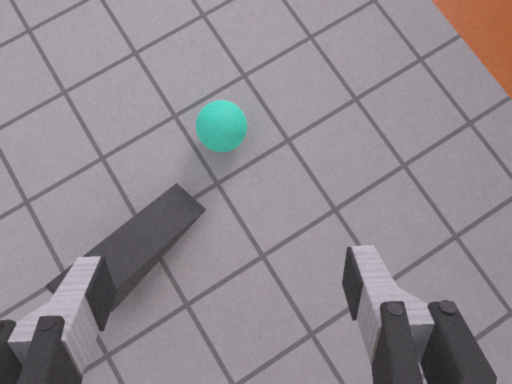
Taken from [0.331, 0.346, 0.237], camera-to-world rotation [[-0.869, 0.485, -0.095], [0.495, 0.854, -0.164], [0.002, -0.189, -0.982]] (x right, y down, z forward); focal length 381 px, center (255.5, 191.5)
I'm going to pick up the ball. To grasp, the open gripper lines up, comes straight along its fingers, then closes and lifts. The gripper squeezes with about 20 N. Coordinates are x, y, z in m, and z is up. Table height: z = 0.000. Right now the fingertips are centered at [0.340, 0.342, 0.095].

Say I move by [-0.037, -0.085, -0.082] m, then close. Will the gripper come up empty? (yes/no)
no

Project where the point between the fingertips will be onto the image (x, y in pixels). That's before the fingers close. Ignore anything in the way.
[223, 117]

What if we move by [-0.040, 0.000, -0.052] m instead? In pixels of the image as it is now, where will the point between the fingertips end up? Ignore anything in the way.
[304, 229]

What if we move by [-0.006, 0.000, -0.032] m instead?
[245, 262]

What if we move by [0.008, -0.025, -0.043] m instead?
[196, 232]
